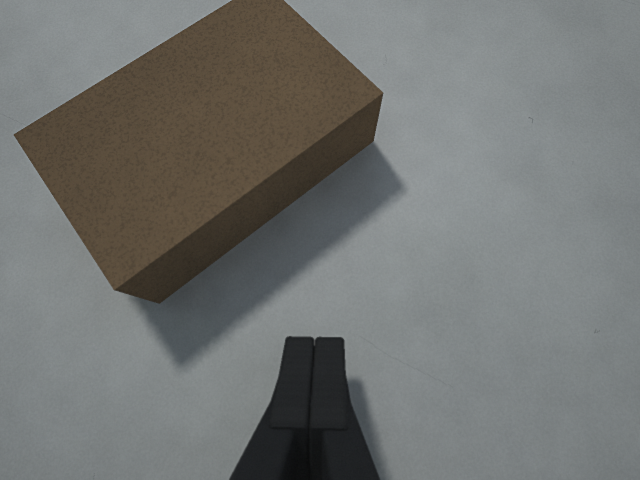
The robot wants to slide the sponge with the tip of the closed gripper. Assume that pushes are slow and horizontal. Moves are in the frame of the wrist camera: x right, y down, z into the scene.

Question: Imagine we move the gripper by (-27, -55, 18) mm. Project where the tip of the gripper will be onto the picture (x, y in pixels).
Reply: (234, 176)

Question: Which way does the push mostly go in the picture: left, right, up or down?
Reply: up

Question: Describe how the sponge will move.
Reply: It slides along with almost no turn.

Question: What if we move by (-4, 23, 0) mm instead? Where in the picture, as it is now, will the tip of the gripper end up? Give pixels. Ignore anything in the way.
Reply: (301, 448)

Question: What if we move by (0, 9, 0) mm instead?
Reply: (315, 396)

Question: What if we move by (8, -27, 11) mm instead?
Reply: (341, 263)
